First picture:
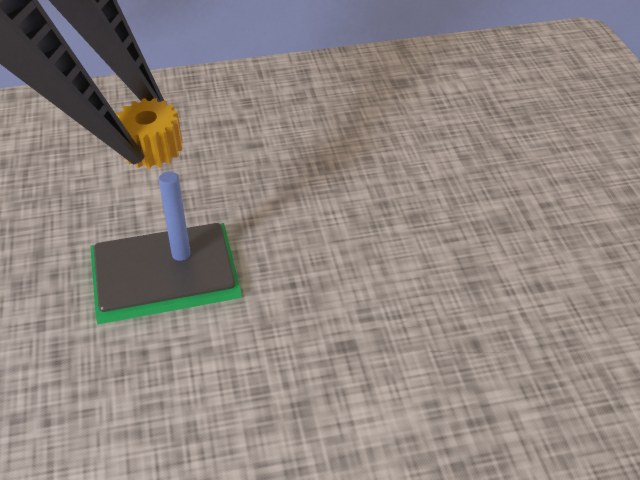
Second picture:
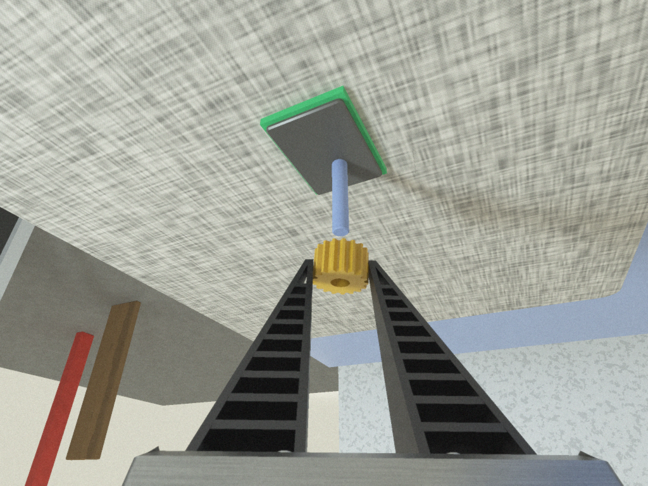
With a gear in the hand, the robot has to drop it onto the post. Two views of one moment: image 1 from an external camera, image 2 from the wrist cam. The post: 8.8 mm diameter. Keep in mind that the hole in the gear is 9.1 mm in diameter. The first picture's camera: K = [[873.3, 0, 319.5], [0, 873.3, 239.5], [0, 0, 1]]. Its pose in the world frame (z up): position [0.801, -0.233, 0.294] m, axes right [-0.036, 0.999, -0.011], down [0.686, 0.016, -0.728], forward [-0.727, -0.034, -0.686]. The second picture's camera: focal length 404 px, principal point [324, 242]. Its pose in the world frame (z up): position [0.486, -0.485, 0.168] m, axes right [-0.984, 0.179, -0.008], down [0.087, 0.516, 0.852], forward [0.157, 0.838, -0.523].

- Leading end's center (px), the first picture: [152, 148]
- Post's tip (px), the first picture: [168, 177]
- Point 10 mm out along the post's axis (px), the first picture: [165, 158]
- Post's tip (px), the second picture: [340, 232]
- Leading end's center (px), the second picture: [341, 252]
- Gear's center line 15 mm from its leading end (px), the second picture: [340, 280]
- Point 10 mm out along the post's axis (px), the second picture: [340, 249]
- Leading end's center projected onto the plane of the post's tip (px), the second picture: [341, 226]
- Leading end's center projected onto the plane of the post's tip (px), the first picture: [157, 175]
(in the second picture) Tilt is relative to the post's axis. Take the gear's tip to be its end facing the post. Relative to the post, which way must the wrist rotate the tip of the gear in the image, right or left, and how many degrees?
Left, 3 degrees
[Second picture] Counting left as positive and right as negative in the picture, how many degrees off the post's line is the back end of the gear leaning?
3°
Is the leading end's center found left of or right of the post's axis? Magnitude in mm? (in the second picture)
Right, 0.3 mm
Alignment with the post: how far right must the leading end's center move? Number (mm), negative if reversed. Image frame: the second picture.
-0.3
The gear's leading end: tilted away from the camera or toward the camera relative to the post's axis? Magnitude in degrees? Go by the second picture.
0°
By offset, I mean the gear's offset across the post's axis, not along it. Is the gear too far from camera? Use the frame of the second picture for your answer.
No
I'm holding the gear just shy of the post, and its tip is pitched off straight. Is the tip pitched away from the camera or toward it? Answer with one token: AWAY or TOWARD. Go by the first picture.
AWAY
